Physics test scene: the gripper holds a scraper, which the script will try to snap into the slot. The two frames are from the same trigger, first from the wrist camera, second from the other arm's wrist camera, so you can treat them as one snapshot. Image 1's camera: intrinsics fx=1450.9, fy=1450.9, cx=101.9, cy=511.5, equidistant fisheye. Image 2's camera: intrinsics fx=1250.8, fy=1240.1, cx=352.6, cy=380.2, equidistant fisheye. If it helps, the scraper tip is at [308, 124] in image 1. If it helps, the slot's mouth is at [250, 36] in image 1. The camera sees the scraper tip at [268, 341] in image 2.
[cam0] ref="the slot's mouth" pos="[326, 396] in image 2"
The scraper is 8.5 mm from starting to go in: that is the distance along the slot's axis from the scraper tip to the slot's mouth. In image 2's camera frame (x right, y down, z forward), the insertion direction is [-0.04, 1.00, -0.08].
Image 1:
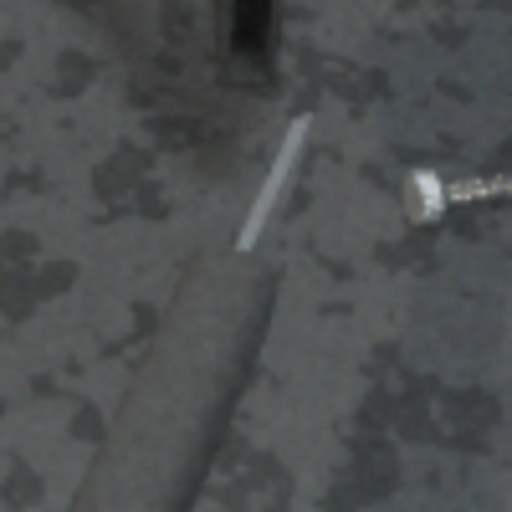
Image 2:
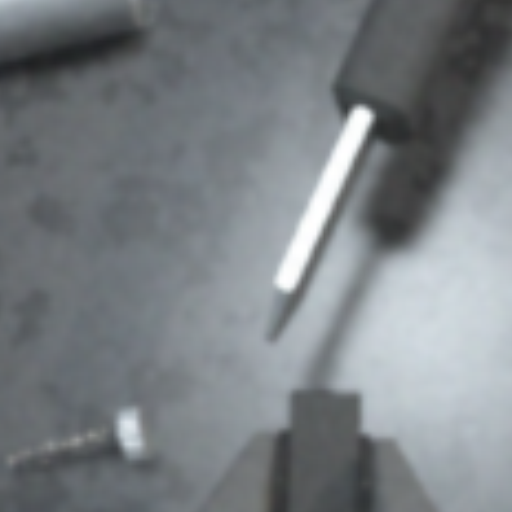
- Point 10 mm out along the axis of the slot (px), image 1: [254, 82]
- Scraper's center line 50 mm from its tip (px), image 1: [200, 361]
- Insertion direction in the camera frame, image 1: [0.00, -0.88, 0.47]
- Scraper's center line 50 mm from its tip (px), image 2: [404, 45]
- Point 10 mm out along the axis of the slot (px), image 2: [329, 325]
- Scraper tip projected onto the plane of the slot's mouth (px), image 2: [266, 398]
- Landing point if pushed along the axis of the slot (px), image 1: [303, 86]

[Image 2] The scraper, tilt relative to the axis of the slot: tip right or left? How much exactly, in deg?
Left, 21°

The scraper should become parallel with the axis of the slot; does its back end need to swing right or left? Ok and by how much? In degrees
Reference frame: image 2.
Left, 21°

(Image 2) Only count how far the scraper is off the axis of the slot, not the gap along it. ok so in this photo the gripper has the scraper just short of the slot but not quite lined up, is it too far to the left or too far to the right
too far to the left

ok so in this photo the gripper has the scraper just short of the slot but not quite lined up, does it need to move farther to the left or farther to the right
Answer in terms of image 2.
farther to the right

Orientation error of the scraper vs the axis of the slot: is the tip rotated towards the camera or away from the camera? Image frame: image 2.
Away

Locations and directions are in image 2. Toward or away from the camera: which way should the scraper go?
Toward the camera

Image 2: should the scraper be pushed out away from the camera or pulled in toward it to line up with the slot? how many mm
pulled in toward the camera, 11 mm
